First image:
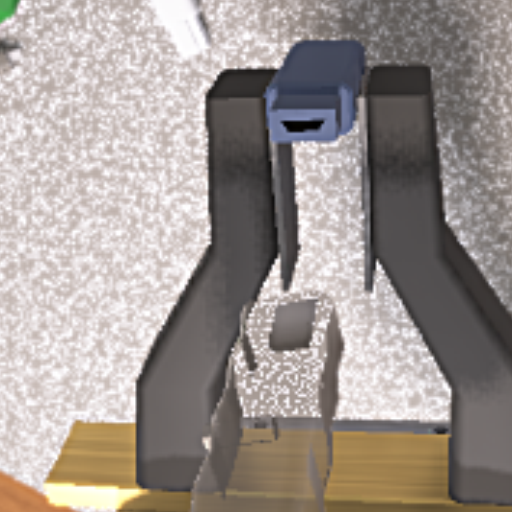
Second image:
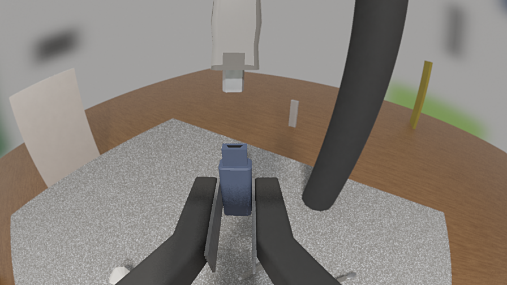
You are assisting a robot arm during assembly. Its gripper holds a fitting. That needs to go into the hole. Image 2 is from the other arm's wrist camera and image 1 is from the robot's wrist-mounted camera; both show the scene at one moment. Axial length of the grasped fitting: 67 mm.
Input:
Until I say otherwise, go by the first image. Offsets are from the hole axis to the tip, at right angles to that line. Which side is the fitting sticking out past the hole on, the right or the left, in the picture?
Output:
right
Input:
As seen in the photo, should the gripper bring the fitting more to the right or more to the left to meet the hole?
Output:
It should bring it more to the left.
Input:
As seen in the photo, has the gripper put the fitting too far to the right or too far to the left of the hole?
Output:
It has put it too far to the right.
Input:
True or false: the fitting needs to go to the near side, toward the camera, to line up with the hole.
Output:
True
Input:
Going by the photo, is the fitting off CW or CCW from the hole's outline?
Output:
It's off 10.4° CCW.
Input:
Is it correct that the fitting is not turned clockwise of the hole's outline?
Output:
Yes
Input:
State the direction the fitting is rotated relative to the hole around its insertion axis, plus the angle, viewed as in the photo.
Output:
counterclockwise, 10.4°
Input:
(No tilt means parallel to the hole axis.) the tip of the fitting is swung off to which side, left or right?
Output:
left
